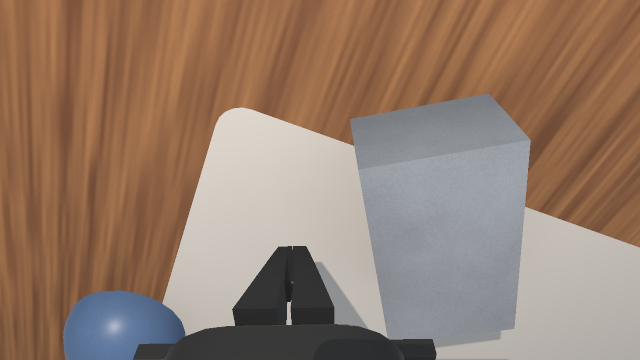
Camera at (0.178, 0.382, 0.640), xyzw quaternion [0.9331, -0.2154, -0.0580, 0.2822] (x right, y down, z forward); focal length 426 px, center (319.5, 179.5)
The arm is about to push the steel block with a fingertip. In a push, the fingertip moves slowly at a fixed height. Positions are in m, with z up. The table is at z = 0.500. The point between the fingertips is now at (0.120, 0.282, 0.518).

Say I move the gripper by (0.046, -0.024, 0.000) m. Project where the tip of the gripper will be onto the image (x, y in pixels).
(425, 256)

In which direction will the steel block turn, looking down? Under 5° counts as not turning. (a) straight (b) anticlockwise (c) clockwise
b

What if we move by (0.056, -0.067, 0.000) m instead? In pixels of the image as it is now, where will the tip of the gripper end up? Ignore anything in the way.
(478, 313)
